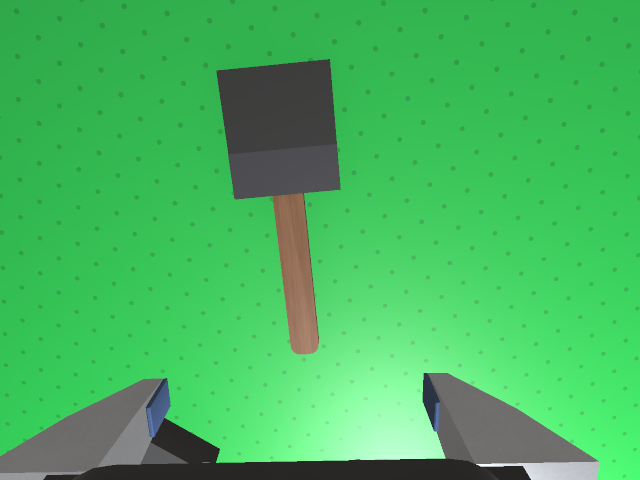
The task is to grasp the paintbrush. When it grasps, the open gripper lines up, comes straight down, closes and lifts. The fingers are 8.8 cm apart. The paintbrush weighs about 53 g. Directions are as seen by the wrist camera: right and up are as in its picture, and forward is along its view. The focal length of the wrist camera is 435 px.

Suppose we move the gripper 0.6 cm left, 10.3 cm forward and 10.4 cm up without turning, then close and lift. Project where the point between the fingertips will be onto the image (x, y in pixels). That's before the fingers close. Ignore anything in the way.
[295, 151]

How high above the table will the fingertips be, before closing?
0.5 cm

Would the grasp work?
Yes
